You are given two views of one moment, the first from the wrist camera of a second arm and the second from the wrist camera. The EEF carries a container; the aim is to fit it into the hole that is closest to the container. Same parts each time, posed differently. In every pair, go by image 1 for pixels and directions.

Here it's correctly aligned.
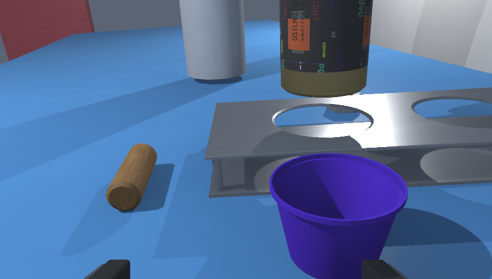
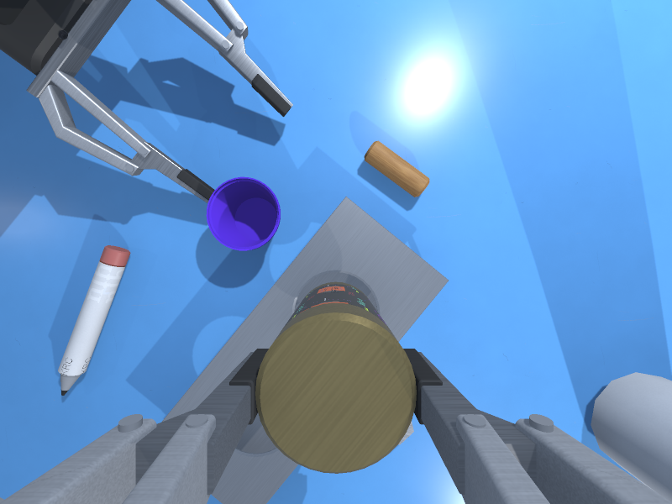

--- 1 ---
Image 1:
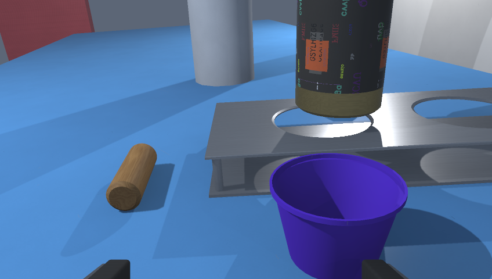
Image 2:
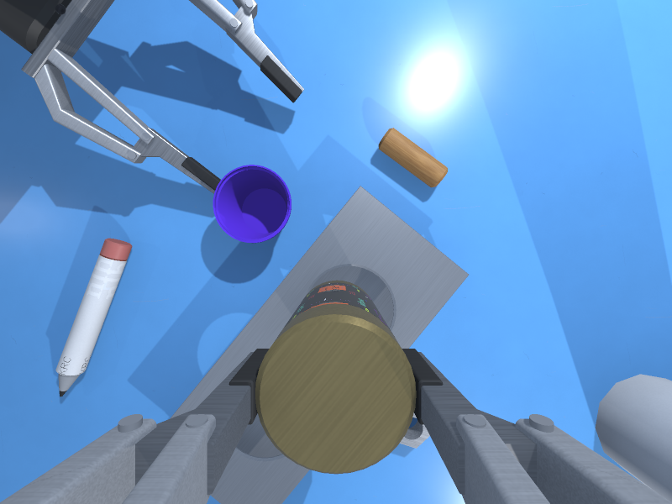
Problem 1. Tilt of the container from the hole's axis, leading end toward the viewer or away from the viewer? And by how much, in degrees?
0 degrees
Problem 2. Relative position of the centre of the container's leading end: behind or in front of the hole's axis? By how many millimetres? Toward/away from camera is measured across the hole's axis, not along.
2.1 mm in front
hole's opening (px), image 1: [321, 118]
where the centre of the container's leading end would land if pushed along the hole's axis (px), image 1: [336, 119]
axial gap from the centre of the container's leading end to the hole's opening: 9.4 mm

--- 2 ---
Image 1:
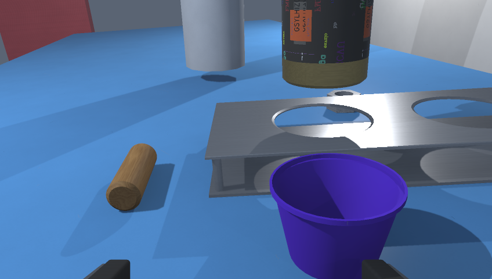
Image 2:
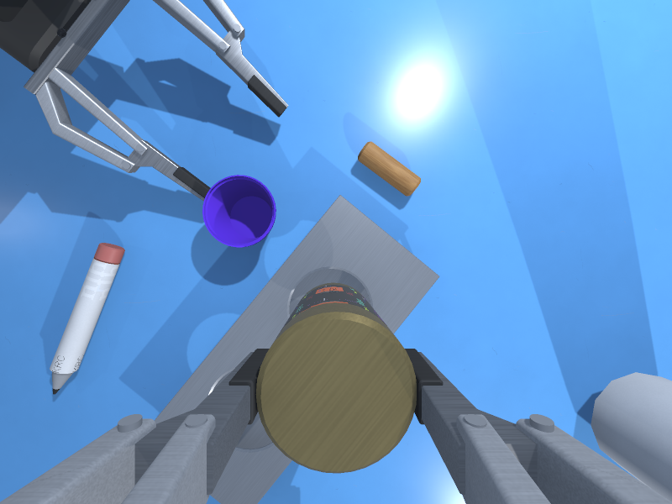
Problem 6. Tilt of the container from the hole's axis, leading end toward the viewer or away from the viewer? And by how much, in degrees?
0 degrees
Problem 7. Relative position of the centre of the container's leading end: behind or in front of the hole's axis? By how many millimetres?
3.6 mm behind
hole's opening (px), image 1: [321, 118]
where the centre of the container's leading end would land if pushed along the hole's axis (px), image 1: [322, 116]
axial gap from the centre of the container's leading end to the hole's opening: 24.8 mm

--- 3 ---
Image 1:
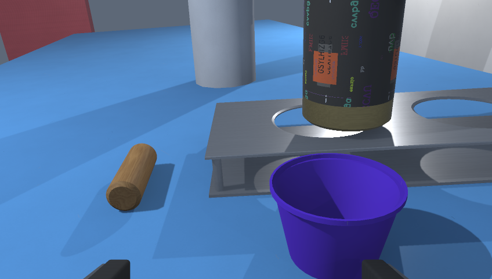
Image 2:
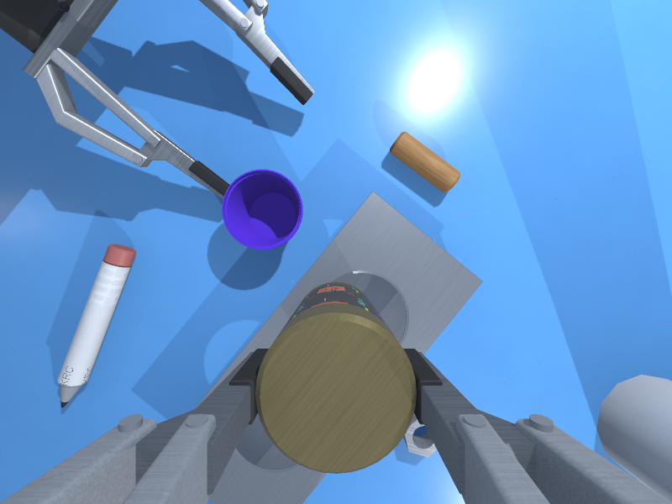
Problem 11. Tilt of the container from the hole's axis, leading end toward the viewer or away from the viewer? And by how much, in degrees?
1 degree away
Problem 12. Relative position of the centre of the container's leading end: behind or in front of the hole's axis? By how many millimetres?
9.9 mm in front
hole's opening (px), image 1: [321, 118]
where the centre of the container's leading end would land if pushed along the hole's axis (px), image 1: [344, 124]
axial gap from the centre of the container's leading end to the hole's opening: 5.1 mm
